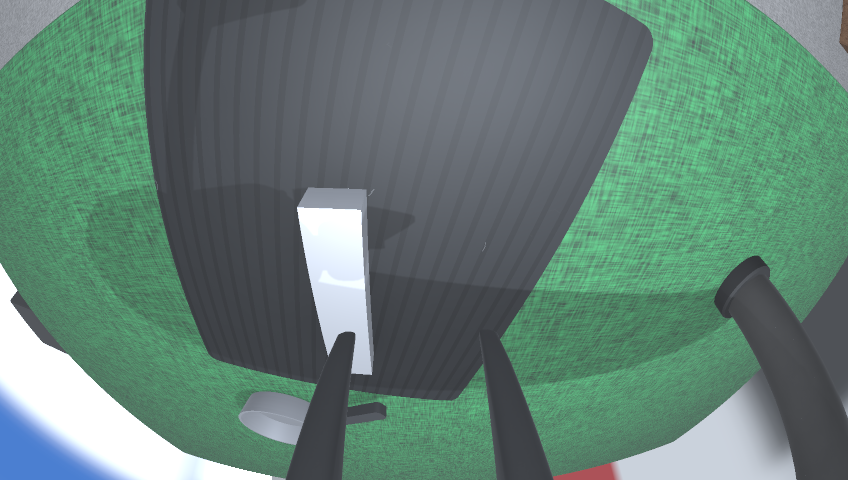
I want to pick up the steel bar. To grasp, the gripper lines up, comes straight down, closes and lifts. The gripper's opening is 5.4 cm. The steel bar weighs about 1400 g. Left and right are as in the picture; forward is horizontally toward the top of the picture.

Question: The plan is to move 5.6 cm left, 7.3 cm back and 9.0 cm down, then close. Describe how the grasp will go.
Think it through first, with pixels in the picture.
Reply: Open fingertips: [314, 297] and [380, 298]
Their height above the table: 0.9 cm
Way in: clear.
The fingers overlap it by 1.6 cm from their tips.
Width at the pads: 3.8 cm
Once gripped, the pads press on it about 5° from head-on.
Weight: about 1400 g
Center of mass: [343, 300], 0.0 cm horizontally from the middle of where it's gripped
The pads can hold that.
Answer: It's held firmly, and lifts cleanly.

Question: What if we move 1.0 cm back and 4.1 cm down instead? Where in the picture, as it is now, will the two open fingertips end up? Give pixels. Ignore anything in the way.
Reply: [367, 284] and [466, 282]

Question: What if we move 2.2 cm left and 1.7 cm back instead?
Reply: [316, 353] and [428, 355]

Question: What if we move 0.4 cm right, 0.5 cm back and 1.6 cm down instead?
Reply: [370, 314] and [482, 311]

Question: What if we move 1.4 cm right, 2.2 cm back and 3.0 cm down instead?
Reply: [392, 314] and [491, 312]
